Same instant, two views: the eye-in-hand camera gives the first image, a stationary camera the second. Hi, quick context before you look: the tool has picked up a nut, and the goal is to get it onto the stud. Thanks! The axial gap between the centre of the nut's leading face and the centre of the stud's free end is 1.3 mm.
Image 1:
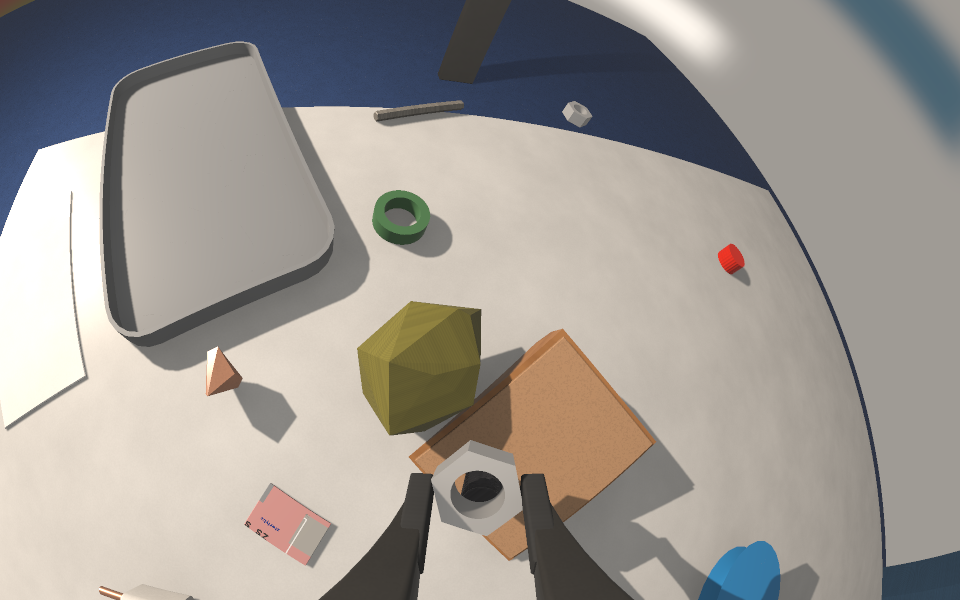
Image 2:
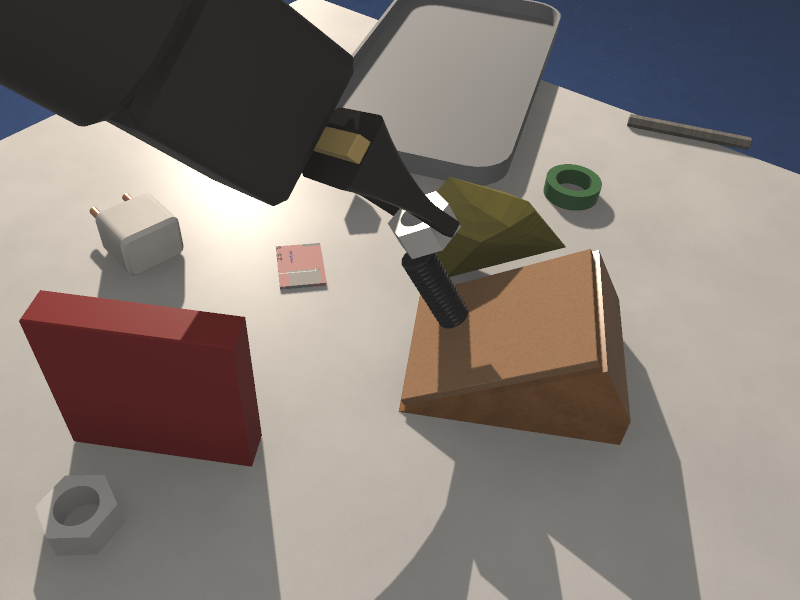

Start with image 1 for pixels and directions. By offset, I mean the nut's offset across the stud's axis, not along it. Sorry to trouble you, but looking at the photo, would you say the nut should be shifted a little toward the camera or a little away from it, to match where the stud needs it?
away

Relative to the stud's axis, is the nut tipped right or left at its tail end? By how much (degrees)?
0°
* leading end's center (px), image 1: (479, 480)
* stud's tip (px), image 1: (481, 507)
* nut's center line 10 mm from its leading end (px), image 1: (478, 491)
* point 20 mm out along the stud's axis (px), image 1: (479, 534)
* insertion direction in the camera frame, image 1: [0.03, 0.13, 0.99]
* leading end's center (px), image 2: (430, 236)
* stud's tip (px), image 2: (416, 255)
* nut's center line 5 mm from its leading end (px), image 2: (425, 228)
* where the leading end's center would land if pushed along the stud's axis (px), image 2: (432, 238)
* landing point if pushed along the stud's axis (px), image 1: (479, 479)
